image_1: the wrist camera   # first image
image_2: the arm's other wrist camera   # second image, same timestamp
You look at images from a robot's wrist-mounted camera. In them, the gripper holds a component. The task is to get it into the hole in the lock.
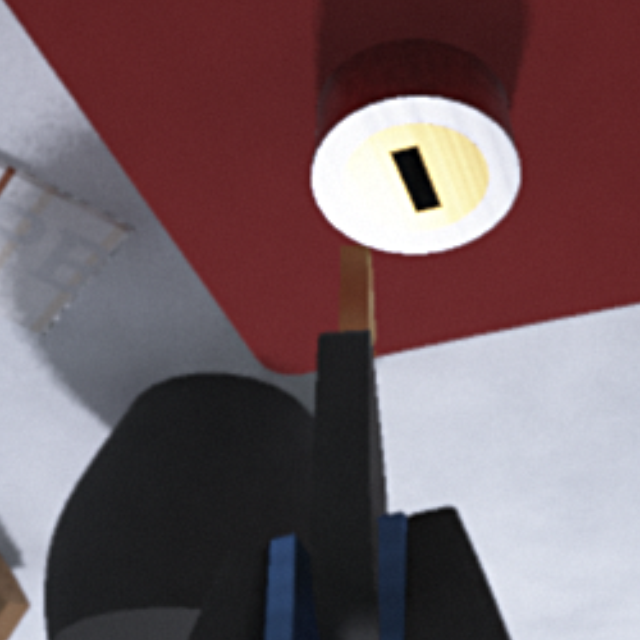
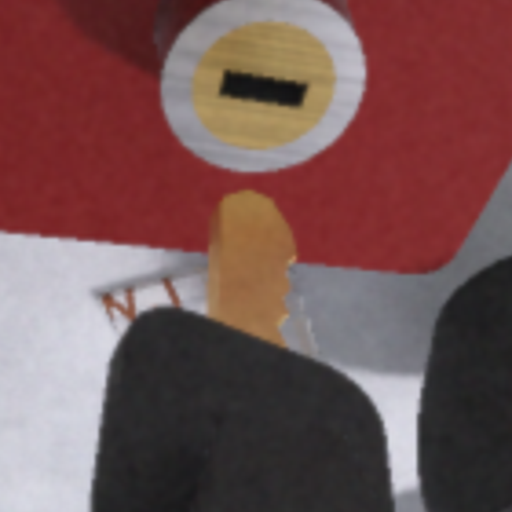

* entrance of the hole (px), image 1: (416, 179)
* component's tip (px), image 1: (358, 260)
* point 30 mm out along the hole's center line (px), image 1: (430, 444)
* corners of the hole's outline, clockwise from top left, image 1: (388, 151), (417, 143), (443, 207), (415, 213)
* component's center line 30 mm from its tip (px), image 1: (358, 534)
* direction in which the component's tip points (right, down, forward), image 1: [0.00, -0.78, 0.62]
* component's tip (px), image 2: (254, 203)
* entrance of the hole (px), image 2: (263, 89)
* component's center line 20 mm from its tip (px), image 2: (254, 359)
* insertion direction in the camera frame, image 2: [-0.12, -0.83, 0.55]
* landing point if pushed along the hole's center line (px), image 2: (242, 136)
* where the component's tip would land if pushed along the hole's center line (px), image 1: (358, 188)
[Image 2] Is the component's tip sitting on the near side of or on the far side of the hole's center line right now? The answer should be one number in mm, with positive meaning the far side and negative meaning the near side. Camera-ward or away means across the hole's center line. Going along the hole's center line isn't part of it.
+4.8
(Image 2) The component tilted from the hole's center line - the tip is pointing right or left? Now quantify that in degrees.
right, 6°
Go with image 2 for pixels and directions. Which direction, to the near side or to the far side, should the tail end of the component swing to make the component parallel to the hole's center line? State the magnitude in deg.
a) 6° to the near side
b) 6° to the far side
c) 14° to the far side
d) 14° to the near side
b
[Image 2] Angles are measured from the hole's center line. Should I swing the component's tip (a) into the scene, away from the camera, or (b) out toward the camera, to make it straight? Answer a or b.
b
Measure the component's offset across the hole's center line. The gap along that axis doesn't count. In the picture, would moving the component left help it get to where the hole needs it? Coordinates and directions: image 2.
No
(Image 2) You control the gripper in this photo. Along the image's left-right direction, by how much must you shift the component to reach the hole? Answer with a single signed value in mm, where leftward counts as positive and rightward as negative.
-2.9 mm
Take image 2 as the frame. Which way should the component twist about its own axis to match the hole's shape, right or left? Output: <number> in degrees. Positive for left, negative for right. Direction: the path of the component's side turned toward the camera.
+15
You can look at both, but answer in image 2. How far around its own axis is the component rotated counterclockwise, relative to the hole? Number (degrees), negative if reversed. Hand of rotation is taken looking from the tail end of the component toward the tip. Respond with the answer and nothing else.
-15
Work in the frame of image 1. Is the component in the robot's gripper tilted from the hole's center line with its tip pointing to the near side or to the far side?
far side
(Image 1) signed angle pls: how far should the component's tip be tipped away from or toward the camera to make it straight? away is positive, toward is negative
-8°
